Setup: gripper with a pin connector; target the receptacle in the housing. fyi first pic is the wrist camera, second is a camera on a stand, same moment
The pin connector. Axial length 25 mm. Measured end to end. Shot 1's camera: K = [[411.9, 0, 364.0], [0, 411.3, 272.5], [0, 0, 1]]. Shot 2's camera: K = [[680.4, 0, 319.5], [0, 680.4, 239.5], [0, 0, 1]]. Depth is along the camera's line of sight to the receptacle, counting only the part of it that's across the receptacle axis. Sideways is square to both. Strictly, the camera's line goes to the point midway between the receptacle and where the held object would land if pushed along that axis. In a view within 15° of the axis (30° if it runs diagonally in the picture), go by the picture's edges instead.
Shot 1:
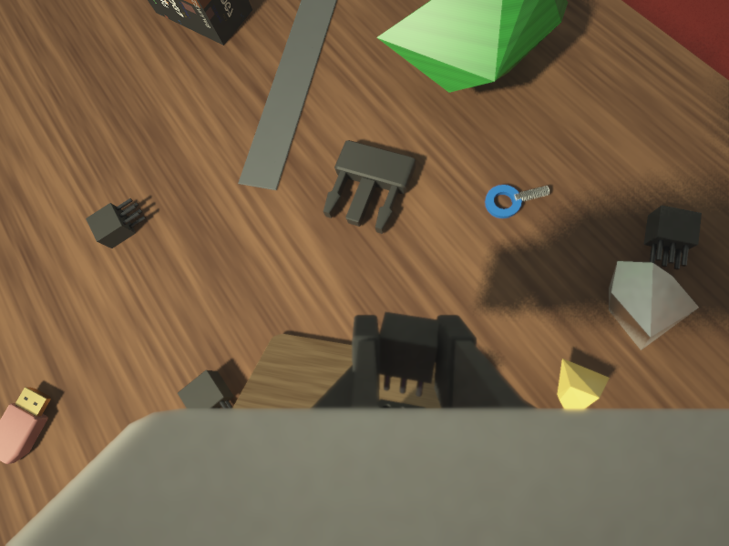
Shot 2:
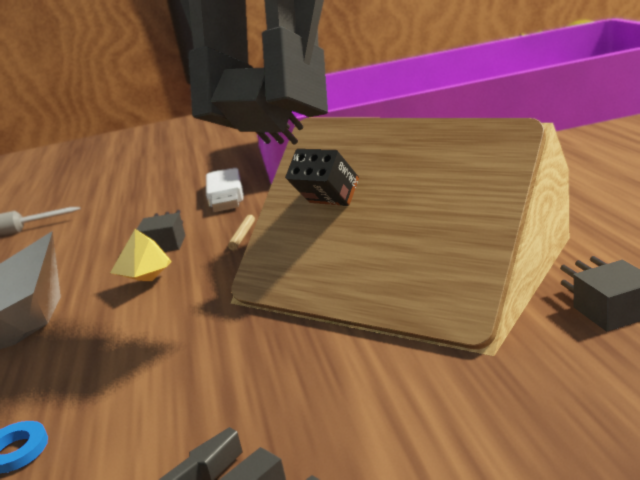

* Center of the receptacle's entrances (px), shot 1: (400, 416)
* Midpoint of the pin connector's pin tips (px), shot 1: (403, 384)
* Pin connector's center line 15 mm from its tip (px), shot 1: (407, 352)
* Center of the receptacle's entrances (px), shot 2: (311, 164)
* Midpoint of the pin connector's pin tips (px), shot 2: (284, 134)
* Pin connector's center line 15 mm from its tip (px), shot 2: (257, 105)
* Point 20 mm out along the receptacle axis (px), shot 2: (279, 129)
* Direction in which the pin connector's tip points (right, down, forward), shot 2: [0.46, 0.44, 0.77]
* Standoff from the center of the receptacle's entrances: 17.2 mm
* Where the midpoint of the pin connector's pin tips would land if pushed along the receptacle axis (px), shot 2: (311, 164)
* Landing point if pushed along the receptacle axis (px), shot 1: (400, 416)
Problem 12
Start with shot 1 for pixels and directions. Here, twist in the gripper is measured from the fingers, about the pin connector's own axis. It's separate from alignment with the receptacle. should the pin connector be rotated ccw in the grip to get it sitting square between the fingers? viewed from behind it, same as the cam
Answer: yes
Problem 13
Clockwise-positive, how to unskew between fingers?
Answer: -12°
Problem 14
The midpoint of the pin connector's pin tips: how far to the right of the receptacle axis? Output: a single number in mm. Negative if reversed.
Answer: 0.0
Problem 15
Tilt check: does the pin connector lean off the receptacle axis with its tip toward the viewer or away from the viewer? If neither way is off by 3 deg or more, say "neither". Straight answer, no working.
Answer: neither
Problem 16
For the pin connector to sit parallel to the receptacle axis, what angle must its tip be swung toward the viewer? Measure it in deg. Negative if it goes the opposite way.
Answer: 0
